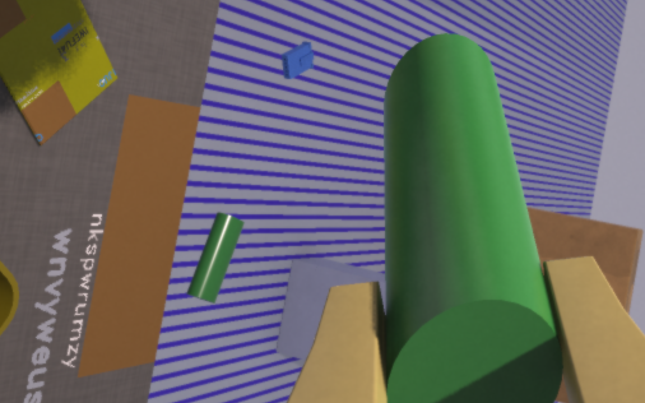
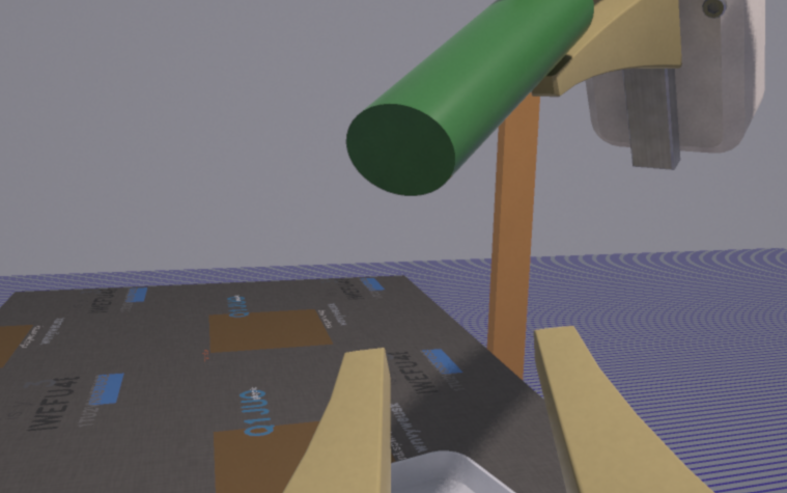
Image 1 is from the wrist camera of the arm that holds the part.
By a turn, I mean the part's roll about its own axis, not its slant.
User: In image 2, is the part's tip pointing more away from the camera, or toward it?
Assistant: Toward
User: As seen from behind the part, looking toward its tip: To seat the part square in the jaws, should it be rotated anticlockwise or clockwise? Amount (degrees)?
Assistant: Anticlockwise, 17°
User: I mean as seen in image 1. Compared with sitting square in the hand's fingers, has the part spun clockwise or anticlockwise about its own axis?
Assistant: Clockwise
